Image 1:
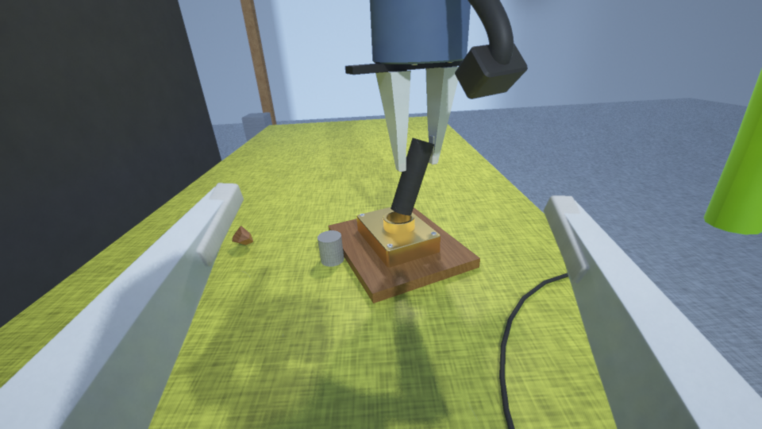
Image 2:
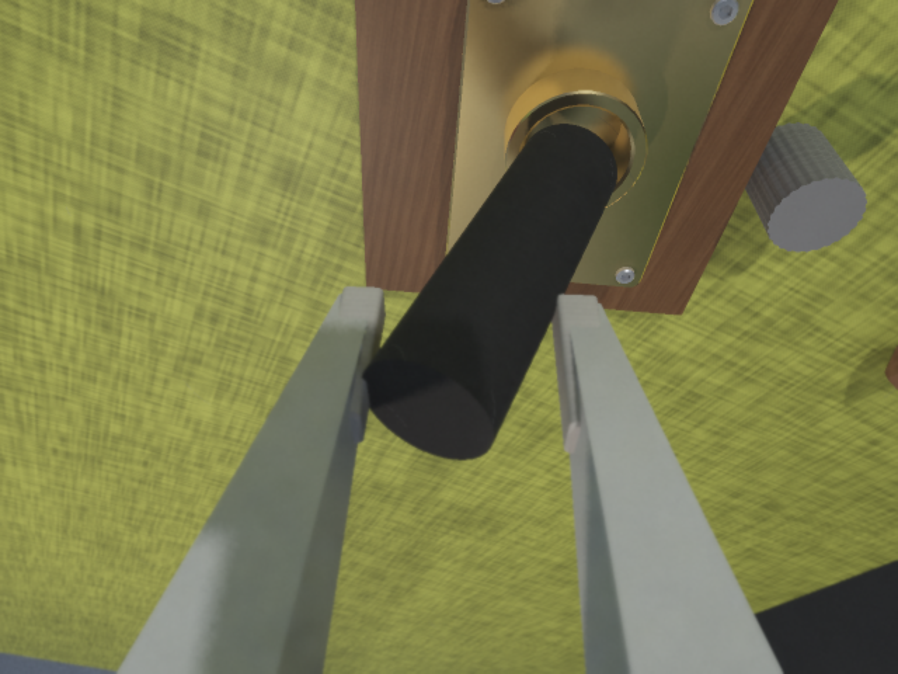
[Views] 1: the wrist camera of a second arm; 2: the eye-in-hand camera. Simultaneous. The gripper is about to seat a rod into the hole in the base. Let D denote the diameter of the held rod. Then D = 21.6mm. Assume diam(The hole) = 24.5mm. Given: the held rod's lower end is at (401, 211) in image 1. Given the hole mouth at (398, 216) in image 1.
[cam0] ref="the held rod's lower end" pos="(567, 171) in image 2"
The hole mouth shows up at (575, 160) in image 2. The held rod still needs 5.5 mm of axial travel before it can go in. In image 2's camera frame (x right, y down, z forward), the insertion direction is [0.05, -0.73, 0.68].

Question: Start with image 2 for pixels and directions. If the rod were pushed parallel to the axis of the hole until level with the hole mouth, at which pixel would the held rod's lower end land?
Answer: (565, 157)
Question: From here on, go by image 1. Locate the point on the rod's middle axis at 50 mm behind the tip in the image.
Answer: (416, 162)
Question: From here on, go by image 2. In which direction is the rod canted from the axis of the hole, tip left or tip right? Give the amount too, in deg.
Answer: right, 21°
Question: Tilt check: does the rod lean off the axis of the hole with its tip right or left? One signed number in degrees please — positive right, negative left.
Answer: 21
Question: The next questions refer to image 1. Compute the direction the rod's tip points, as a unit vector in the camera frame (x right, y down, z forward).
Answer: [-0.28, 0.92, 0.27]
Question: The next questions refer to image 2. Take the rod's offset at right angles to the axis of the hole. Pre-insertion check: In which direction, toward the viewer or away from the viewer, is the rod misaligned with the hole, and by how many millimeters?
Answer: Toward the viewer, 1.1 mm
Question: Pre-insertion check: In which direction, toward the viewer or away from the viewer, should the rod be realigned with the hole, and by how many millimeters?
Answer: Away from the viewer, 1.1 mm
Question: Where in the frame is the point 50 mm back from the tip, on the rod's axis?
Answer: (479, 321)
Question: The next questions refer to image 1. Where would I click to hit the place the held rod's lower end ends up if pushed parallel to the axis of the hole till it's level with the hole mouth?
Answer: (401, 216)
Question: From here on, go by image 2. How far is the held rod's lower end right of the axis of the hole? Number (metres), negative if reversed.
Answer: -0.0021
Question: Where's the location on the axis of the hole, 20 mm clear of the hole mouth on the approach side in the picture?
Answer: (584, 212)
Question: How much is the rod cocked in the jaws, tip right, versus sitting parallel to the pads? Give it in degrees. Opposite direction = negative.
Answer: 22
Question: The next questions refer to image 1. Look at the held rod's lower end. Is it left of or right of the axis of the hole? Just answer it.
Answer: right
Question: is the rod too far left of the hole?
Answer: no
